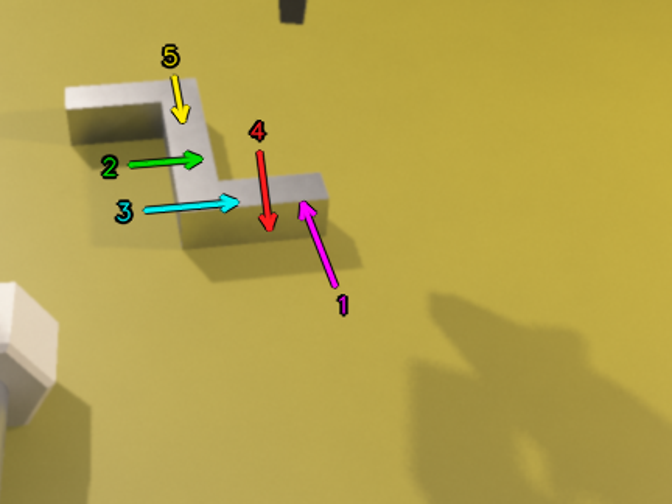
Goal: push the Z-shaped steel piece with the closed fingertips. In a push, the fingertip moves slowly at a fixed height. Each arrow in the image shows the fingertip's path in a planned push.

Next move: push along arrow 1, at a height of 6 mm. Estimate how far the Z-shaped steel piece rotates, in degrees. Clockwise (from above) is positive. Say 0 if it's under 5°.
-15

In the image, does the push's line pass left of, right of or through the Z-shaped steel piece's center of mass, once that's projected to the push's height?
Right of it

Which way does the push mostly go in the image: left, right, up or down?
up

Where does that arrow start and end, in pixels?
From (335, 285) to (303, 204)
